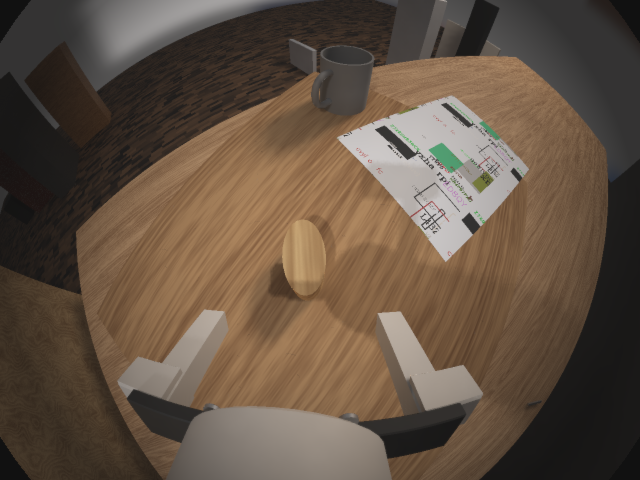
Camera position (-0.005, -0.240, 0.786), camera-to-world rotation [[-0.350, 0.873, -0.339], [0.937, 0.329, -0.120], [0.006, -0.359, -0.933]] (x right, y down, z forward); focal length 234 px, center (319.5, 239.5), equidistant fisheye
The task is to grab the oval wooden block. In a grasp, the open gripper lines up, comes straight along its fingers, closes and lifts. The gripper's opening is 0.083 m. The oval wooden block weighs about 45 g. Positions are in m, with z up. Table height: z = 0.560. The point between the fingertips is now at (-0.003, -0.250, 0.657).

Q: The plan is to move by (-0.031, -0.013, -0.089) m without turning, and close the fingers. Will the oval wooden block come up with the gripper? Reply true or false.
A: true

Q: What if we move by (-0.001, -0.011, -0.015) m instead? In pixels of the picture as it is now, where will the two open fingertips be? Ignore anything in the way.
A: (222, 311) and (354, 314)

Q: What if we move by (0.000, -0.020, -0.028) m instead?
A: (218, 309) and (337, 312)
